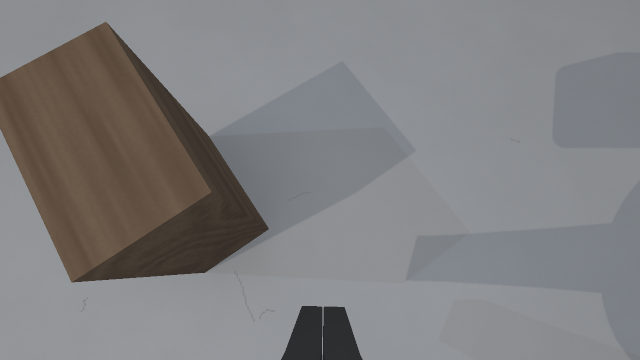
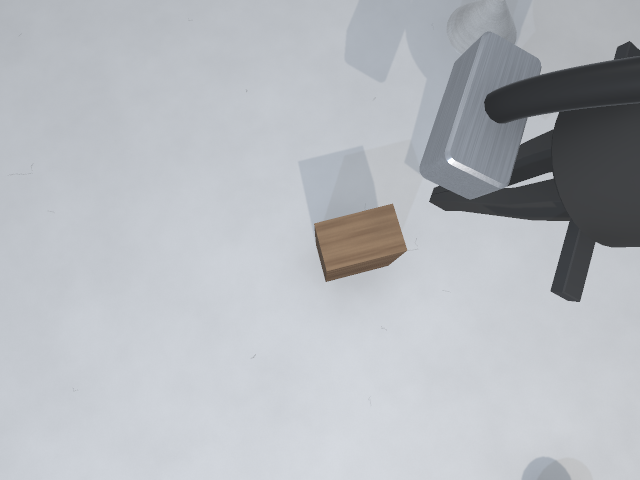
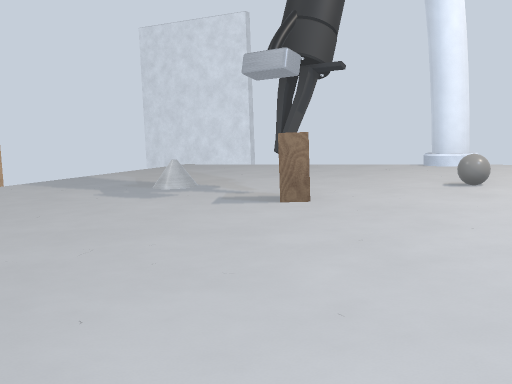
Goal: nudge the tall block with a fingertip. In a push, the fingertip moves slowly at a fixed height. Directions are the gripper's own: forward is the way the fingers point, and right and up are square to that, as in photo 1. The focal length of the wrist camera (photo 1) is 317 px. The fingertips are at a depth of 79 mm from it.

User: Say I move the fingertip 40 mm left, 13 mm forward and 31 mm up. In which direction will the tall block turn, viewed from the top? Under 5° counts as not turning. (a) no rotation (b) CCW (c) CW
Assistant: a

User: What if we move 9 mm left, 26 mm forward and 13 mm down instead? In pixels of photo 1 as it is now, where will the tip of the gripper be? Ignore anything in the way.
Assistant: (296, 320)

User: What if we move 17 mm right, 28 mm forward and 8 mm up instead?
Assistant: (376, 261)

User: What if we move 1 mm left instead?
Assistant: (318, 334)

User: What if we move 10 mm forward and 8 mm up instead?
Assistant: (325, 286)

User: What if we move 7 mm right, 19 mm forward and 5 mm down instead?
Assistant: (346, 310)

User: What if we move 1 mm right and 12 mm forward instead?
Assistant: (327, 307)

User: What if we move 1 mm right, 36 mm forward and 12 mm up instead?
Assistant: (327, 240)
